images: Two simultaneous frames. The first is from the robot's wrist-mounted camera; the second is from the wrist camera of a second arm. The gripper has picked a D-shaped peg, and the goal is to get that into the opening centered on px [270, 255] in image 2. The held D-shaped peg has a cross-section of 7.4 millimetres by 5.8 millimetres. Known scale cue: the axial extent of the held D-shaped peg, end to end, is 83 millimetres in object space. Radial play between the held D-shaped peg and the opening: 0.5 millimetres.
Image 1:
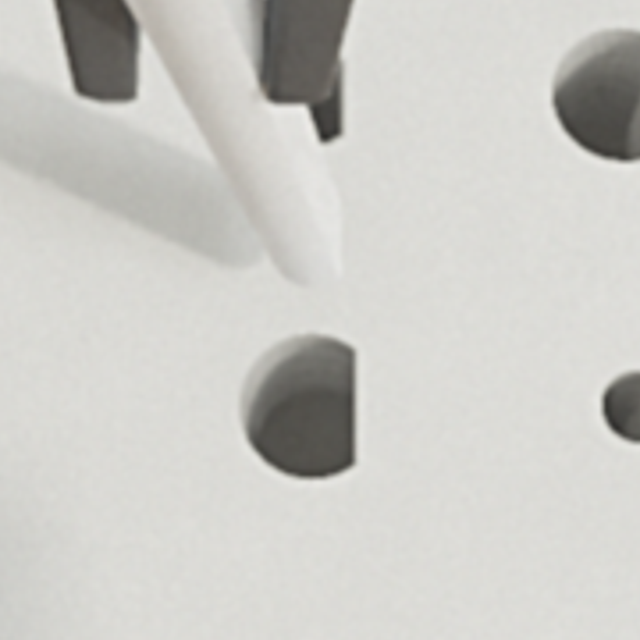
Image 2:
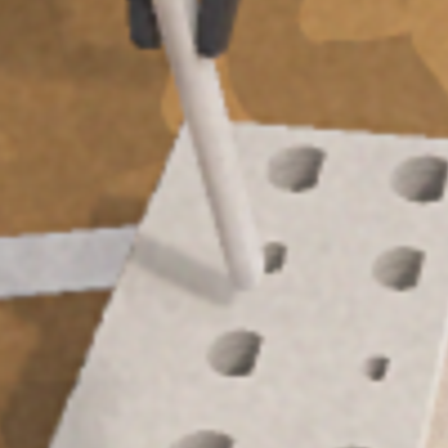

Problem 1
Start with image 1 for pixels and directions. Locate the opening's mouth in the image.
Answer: (311, 96)
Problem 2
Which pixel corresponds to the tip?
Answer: (314, 242)
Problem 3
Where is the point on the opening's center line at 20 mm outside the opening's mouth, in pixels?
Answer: (304, 20)
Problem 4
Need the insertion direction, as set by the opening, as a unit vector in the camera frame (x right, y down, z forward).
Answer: [0.07, 0.33, 0.94]
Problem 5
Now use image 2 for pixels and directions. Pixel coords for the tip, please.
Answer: (250, 276)
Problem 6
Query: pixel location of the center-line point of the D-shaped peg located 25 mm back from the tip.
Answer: (222, 171)
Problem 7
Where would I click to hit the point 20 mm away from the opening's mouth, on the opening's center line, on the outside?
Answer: (259, 176)
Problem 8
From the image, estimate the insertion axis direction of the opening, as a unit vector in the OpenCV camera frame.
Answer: [0.05, 0.63, 0.77]
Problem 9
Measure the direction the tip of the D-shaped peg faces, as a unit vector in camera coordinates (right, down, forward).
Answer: [0.13, 0.63, 0.76]
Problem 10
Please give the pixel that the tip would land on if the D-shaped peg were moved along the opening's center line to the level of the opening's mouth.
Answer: (255, 309)
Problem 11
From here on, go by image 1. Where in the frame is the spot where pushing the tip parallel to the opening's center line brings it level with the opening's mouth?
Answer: (316, 265)
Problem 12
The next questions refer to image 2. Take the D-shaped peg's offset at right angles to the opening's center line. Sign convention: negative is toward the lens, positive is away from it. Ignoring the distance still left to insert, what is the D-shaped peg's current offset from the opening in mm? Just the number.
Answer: -13.8
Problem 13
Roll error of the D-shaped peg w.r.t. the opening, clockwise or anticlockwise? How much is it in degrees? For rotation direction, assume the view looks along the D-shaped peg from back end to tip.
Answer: 0°
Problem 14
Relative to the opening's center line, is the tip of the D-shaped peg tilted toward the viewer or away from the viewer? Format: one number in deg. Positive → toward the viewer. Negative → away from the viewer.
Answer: 1
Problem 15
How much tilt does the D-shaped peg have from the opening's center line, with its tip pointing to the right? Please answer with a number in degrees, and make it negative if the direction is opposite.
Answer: 4
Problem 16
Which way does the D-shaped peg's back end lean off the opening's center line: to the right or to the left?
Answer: left
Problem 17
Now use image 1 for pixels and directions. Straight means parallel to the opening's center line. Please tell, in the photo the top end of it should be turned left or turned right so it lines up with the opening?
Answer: right
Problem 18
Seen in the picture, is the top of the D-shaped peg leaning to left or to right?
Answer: left
